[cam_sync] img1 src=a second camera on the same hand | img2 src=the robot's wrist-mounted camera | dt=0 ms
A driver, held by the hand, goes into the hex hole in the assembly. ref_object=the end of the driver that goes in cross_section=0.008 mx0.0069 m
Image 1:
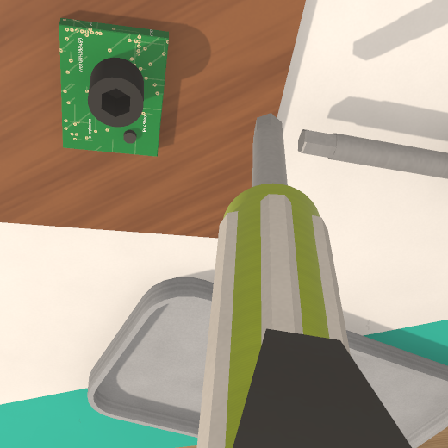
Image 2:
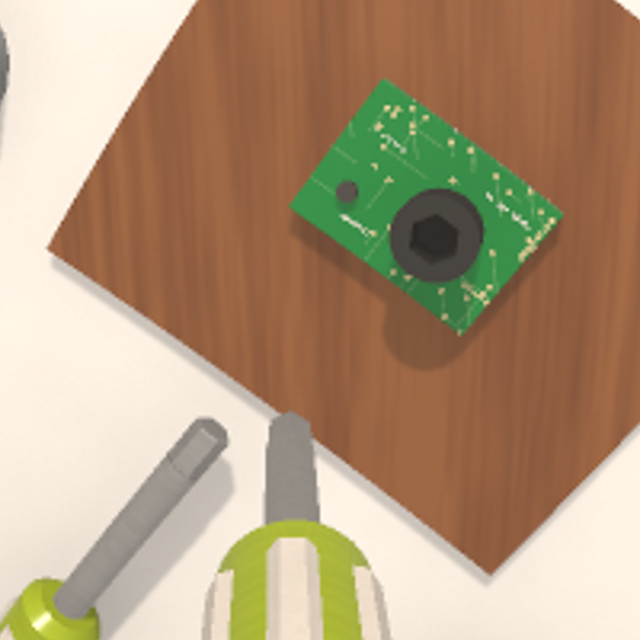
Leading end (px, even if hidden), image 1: [267, 126]
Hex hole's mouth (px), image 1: [115, 103]
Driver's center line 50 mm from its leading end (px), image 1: [270, 209]
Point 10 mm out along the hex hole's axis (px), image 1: [114, 123]
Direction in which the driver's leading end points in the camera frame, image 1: [0.03, -0.59, 0.81]
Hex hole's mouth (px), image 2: [434, 239]
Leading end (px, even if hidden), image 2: [289, 431]
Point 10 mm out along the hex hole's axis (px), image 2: [427, 249]
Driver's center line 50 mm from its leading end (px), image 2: [293, 561]
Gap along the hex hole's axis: 4.8 mm
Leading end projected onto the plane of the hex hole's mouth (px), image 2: [295, 422]
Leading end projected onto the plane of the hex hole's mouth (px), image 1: [265, 116]
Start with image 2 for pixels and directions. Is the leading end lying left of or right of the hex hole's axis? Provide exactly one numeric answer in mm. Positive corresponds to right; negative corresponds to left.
-22.2
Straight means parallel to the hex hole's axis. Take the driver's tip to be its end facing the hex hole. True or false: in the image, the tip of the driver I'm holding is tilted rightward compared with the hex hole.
False
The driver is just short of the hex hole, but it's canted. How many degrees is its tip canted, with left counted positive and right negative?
+14°
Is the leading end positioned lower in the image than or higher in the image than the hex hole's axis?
Lower
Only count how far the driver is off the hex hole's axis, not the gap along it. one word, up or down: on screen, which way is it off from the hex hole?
down
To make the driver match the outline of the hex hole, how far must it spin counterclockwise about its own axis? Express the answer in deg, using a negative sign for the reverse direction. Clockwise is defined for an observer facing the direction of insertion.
0
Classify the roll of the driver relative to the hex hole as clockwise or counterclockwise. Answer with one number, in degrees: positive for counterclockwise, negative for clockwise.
0
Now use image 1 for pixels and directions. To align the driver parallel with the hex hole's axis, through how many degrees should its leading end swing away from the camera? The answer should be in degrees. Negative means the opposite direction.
-13
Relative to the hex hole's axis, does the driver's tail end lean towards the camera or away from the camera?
Towards
